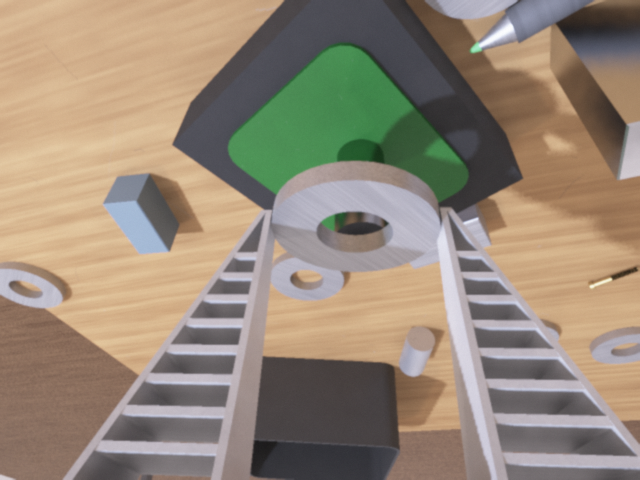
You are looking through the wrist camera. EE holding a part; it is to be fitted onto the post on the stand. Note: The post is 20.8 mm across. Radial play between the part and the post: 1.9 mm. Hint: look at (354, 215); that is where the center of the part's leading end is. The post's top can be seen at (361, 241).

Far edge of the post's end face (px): (361, 258)
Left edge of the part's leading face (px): (275, 215)
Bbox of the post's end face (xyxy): [333, 221, 390, 258]
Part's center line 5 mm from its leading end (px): (354, 228)
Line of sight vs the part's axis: 55.2°
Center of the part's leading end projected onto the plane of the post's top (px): (354, 203)
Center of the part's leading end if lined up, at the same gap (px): (362, 252)

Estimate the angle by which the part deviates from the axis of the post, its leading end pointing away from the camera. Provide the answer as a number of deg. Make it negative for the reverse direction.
-9.7

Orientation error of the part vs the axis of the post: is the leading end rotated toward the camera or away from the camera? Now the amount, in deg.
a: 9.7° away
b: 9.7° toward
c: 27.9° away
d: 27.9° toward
b

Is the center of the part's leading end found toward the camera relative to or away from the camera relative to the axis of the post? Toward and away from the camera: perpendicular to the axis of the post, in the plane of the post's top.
Toward

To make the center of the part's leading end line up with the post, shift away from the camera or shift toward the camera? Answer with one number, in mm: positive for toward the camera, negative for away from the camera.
-19
